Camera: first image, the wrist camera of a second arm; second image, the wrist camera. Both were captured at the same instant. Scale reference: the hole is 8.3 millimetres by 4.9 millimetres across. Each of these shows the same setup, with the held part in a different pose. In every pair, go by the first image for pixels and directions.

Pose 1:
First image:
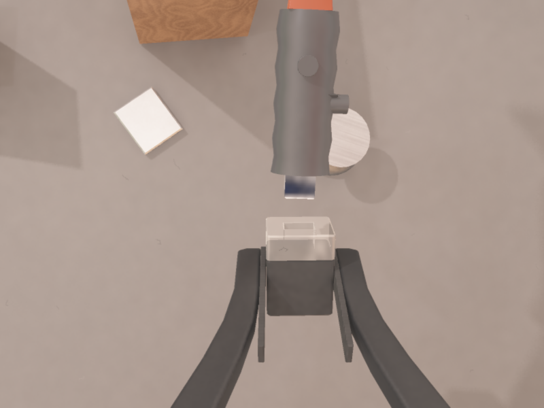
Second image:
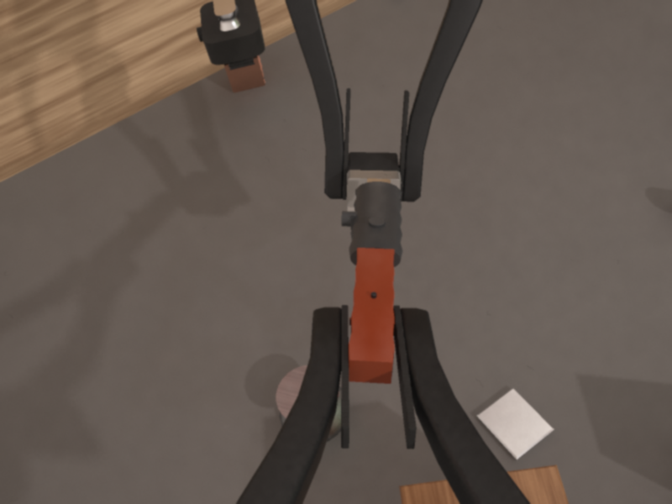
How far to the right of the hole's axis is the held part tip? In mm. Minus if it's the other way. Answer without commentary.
-0.2
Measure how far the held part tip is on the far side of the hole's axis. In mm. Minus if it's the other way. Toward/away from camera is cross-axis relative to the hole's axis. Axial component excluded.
-11.3
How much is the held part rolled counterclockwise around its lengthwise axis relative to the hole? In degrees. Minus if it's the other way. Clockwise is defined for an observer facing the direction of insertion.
0
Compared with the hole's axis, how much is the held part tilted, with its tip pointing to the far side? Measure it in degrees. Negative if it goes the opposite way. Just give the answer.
-2
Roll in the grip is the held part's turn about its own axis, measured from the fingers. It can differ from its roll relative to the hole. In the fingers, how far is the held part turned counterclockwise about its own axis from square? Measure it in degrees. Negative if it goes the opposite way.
0
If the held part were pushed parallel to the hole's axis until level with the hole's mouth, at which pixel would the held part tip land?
[298, 241]
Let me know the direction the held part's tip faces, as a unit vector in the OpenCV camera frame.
[-0.04, 0.96, 0.28]

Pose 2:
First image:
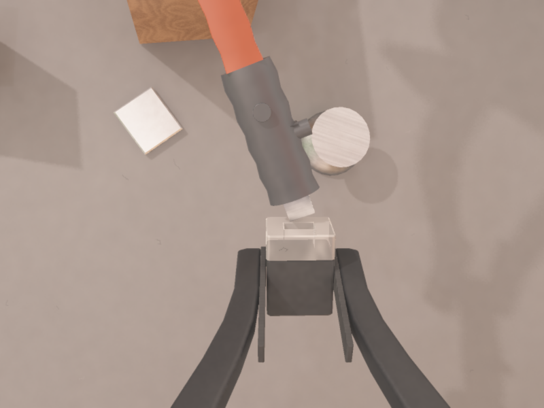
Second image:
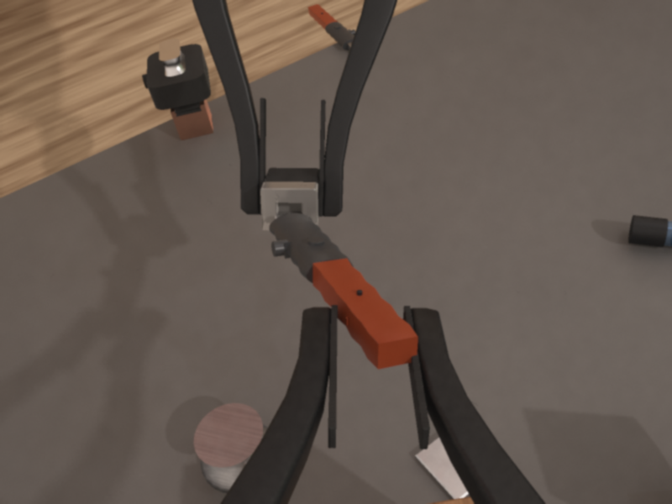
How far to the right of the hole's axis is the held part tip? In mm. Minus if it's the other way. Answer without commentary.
0.7
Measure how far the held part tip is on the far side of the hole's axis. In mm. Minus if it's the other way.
2.3
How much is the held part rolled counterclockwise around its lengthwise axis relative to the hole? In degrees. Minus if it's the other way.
0
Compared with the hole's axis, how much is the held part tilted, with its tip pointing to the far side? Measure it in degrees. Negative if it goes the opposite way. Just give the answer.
2
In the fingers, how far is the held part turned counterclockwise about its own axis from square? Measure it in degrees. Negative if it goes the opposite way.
0
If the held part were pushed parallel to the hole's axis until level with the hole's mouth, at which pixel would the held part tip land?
[301, 222]
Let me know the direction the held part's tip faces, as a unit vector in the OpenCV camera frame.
[0.35, 0.88, 0.32]

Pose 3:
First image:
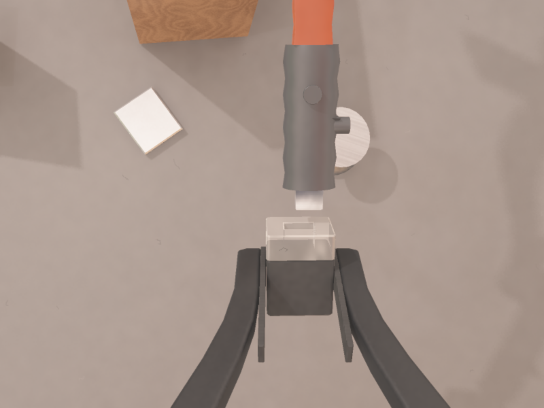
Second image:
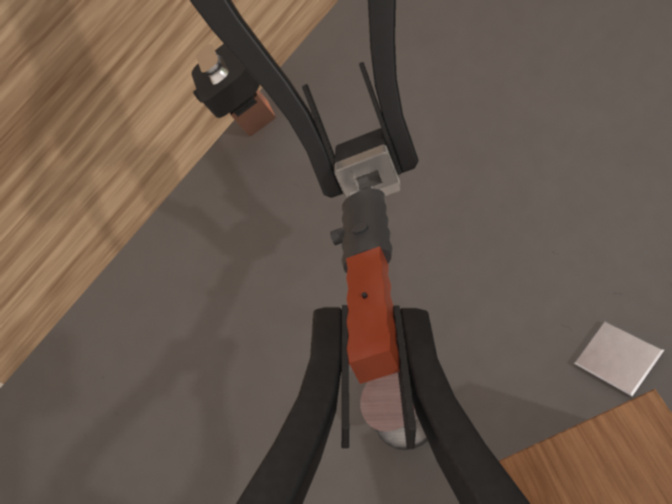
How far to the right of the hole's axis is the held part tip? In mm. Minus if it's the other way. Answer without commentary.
2.4
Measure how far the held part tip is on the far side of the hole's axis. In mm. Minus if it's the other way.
1.7
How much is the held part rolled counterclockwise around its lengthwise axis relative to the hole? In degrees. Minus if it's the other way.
0
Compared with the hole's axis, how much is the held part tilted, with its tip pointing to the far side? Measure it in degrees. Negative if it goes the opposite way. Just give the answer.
0
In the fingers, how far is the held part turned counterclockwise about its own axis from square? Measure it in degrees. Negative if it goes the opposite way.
23
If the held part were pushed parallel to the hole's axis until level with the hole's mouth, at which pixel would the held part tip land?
[308, 223]
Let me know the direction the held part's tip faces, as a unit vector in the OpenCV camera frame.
[0.00, 0.95, 0.32]
